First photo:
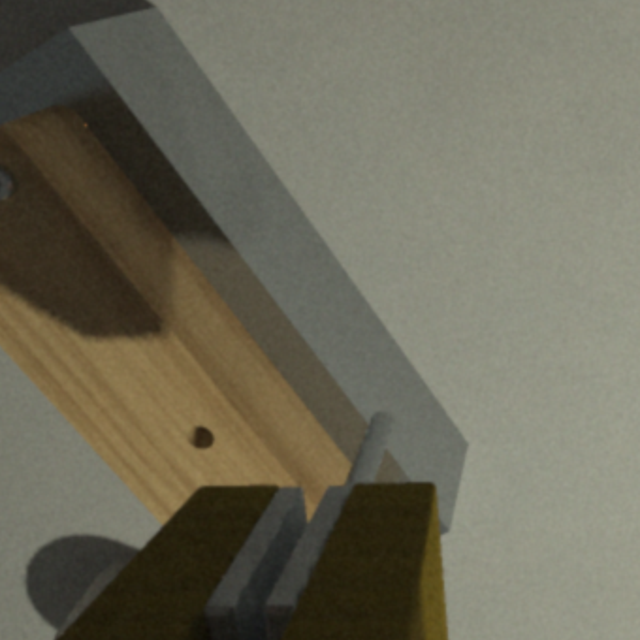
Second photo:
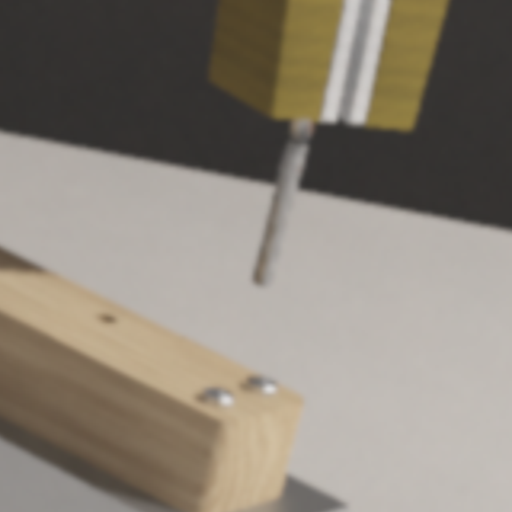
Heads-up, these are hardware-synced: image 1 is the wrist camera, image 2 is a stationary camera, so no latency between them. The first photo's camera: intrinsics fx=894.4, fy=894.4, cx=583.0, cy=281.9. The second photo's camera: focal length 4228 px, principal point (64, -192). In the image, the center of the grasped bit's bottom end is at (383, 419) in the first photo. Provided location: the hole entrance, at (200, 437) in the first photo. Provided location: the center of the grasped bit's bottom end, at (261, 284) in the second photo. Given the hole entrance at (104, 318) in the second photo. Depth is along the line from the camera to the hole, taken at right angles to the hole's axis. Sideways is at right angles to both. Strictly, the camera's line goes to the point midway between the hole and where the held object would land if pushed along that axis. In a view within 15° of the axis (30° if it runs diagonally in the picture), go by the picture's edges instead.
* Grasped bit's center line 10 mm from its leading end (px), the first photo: (366, 463)
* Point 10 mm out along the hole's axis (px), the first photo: (169, 480)
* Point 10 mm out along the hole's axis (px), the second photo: (120, 253)
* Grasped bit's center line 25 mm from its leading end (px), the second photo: (302, 125)
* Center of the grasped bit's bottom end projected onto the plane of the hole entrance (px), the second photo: (253, 314)
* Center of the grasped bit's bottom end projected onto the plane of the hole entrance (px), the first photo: (390, 401)
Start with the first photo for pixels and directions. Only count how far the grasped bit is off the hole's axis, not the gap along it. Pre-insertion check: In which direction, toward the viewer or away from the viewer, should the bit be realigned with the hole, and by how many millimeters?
Away from the viewer, 18.9 mm
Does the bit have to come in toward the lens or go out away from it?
out
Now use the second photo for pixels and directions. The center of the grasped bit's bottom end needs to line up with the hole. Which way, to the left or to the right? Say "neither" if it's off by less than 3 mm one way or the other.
Left
